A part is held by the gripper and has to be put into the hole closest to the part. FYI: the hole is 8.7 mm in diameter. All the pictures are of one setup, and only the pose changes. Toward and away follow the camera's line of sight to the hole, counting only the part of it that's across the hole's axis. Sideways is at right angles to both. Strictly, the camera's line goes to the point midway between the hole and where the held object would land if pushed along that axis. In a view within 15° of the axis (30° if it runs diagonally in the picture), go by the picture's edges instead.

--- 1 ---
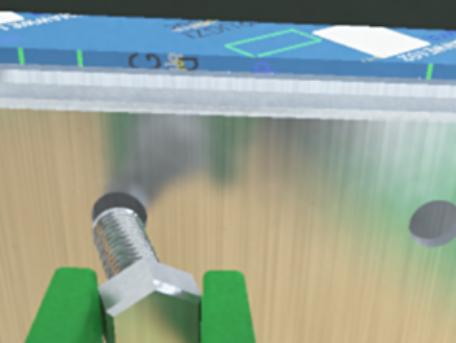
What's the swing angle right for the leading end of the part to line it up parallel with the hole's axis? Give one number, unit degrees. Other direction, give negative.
16
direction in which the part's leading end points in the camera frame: [-0.34, -0.58, 0.74]
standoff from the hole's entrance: 4.1 mm

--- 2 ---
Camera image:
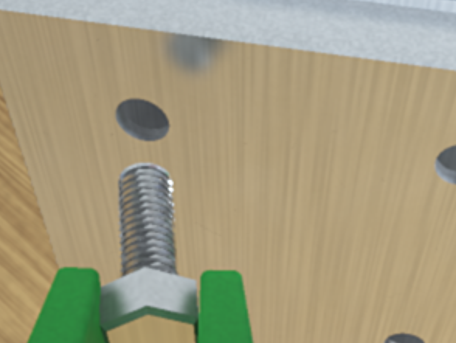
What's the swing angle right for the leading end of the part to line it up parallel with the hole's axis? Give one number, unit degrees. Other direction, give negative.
15
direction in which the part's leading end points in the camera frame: [-0.12, -0.86, 0.50]
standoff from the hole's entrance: 14.3 mm

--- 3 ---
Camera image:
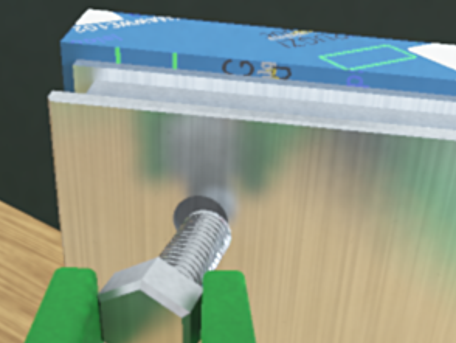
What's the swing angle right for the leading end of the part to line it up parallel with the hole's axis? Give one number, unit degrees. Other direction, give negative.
-11
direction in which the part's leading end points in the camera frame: [0.24, -0.57, 0.78]
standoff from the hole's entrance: 3.2 mm

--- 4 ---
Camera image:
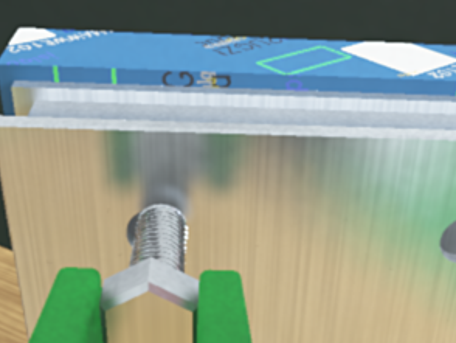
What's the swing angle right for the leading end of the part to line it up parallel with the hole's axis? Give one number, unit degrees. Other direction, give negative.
0
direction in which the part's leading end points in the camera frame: [-0.06, -0.62, 0.78]
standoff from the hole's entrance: 2.2 mm
